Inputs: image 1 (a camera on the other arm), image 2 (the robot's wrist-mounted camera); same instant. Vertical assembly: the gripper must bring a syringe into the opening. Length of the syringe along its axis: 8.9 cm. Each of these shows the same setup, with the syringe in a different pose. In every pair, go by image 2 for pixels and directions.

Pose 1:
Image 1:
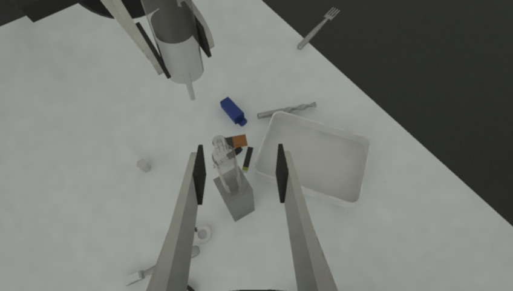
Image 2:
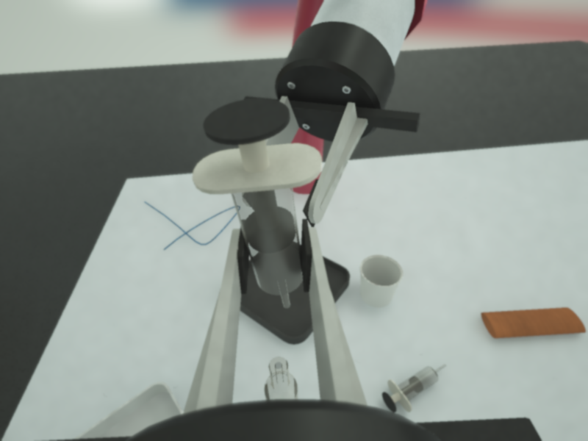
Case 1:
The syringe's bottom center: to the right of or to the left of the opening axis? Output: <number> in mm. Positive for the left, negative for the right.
-6.7
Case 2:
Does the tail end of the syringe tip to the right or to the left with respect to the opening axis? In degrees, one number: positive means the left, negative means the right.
5
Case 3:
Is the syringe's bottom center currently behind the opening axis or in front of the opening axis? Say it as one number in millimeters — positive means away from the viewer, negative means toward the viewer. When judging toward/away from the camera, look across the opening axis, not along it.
-2.9
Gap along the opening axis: 58.8 mm

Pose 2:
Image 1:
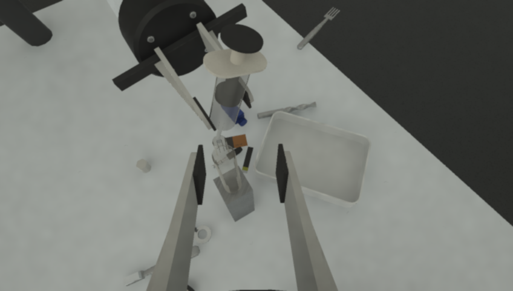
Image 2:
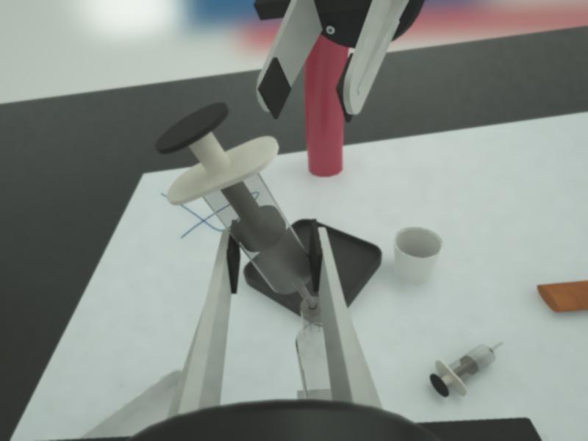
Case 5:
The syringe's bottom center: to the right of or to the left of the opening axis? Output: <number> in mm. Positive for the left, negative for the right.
-0.1
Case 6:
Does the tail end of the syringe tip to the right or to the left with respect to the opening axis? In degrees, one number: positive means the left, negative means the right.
19
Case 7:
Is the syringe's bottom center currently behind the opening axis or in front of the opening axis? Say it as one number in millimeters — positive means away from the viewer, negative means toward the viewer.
-1.4
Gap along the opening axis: 2.1 mm

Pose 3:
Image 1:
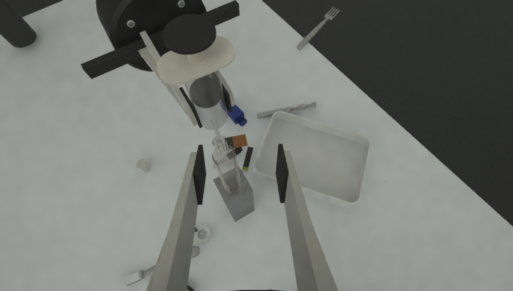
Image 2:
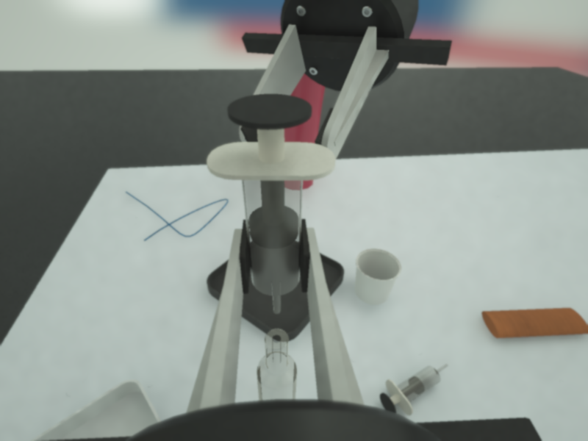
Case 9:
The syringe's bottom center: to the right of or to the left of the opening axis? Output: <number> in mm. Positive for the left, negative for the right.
-0.2
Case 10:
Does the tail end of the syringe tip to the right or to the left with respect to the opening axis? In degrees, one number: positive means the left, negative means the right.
1
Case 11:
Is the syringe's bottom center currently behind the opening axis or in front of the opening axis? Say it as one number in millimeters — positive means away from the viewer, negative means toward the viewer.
2.8
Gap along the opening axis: 16.6 mm

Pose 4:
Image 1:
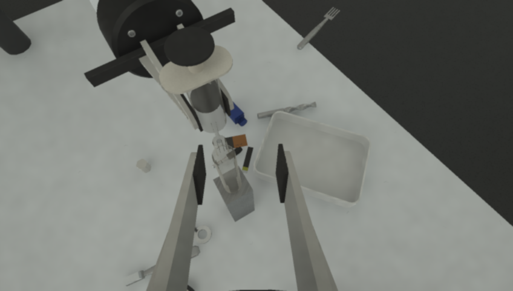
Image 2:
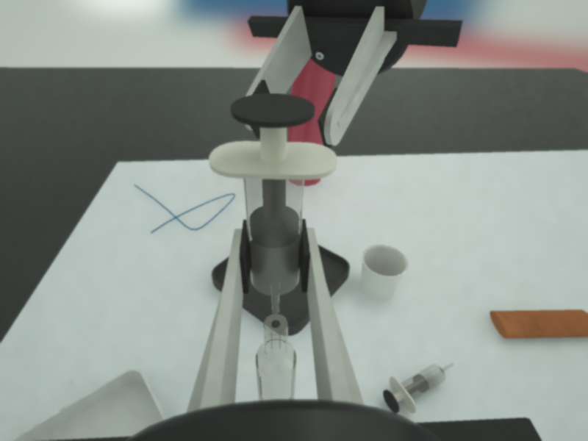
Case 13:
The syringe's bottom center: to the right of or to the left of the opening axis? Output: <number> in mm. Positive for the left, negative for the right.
0.0
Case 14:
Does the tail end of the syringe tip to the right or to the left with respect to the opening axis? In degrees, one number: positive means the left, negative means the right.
0
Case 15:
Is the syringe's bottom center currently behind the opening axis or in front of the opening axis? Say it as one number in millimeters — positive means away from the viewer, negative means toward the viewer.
0.0
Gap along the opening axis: 8.9 mm

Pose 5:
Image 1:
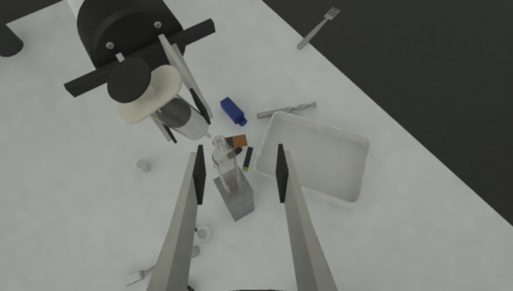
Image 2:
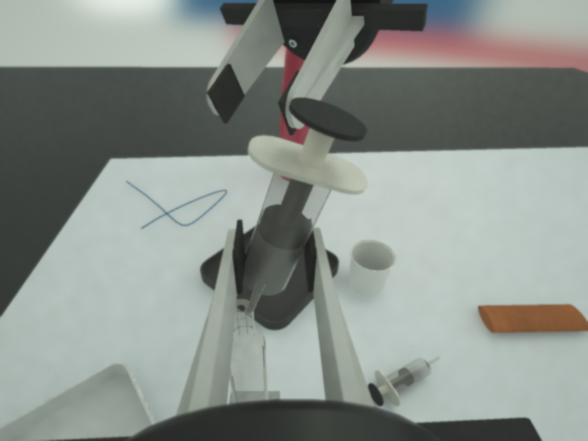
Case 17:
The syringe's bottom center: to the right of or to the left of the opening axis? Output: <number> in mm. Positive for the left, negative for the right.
-4.0
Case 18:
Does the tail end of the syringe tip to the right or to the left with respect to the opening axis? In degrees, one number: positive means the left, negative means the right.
-17
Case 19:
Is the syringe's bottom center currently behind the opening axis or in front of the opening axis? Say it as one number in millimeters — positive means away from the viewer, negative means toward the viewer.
-5.3
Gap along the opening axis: 5.0 mm

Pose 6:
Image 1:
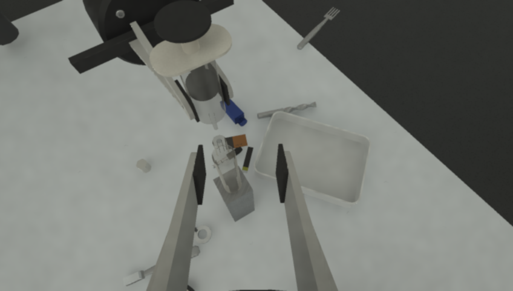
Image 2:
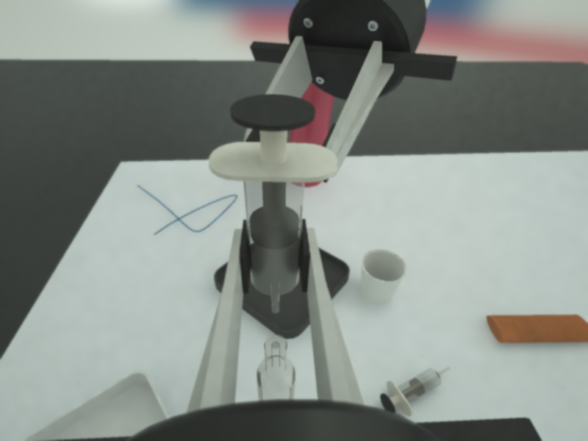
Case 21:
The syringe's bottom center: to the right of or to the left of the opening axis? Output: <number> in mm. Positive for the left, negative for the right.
-0.1
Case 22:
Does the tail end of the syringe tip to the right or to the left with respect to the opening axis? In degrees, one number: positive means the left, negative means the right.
0
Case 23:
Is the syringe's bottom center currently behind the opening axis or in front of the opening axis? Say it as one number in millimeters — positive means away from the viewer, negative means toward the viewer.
2.3
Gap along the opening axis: 23.9 mm
